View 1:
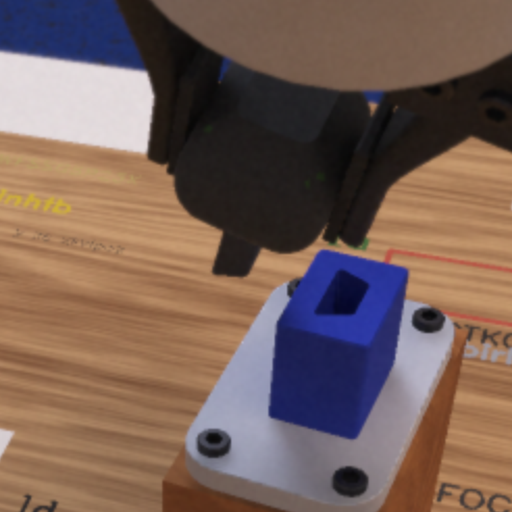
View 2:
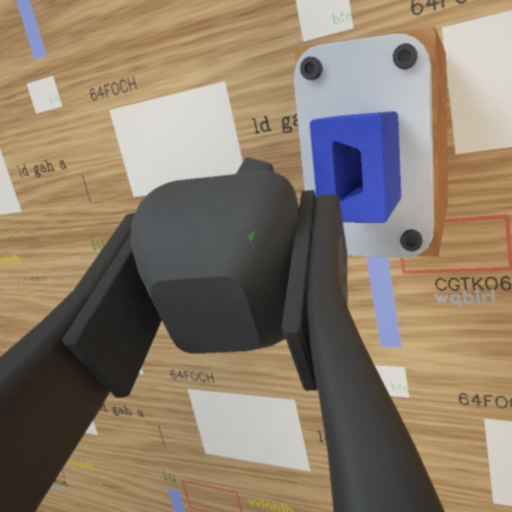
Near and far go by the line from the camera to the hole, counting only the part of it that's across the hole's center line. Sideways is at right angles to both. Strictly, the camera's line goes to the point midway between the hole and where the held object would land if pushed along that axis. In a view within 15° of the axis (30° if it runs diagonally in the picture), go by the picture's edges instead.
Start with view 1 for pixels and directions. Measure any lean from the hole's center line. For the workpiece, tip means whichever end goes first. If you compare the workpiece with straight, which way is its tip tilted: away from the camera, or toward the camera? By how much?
Away from the camera, 20 degrees
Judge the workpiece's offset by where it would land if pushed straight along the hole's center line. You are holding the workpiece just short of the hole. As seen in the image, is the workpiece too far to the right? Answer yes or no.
No
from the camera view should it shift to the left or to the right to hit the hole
to the right
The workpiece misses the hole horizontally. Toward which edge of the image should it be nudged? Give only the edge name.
right
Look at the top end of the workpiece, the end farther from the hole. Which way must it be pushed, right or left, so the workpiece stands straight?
Left
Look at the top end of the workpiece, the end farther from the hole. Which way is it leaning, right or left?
Right
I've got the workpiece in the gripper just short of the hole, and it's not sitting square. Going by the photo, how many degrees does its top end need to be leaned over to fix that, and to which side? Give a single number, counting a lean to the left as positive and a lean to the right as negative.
9°
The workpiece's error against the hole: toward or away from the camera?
Away
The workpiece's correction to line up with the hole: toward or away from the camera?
Toward
